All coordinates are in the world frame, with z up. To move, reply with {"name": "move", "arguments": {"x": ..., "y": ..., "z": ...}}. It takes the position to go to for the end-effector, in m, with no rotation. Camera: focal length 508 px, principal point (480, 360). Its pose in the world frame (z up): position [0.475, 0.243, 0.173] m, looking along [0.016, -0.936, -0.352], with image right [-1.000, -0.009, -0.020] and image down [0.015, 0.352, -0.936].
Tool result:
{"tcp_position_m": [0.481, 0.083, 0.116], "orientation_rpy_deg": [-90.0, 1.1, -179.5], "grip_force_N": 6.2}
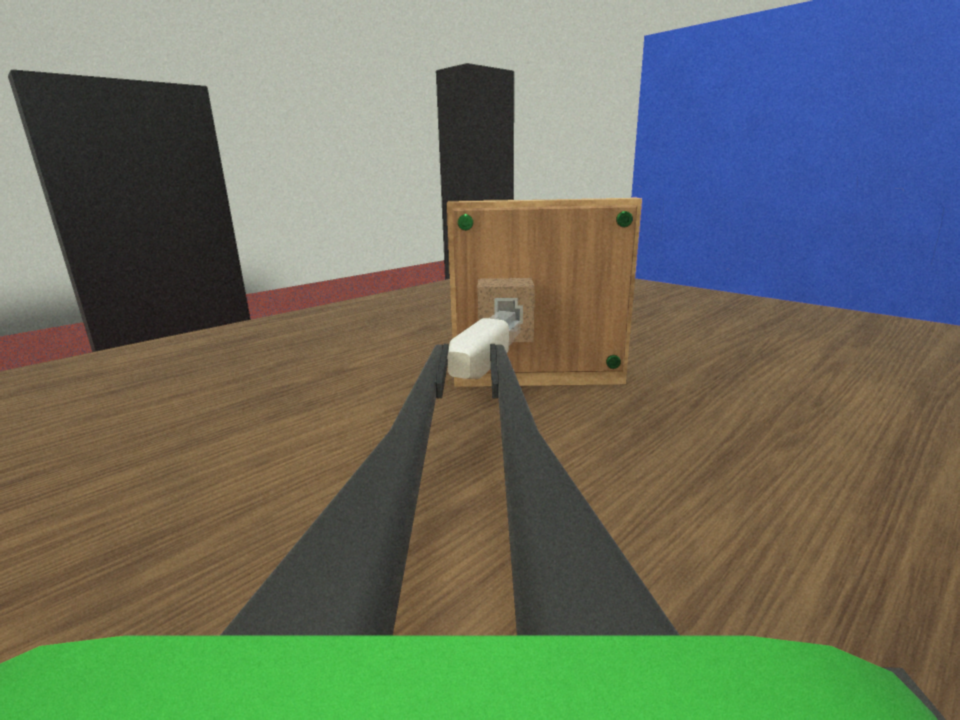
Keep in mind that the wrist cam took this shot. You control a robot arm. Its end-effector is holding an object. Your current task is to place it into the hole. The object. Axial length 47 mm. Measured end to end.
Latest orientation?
[-90.0, 1.1, -179.5]

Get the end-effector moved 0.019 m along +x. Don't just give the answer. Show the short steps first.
Now at [0.481, 0.083, 0.116]
Move by [0.019, 0.000, 0.000]
x: 0.481 + 0.019 = 0.500
y: 0.083 + 0.000 = 0.083
z: 0.116 + 0.000 = 0.116
Final answer: {"name": "move", "arguments": {"x": 0.500, "y": 0.083, "z": 0.116}}

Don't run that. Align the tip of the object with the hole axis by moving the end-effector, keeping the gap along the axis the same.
{"name": "move", "arguments": {"x": 0.481, "y": 0.083, "z": 0.117}}
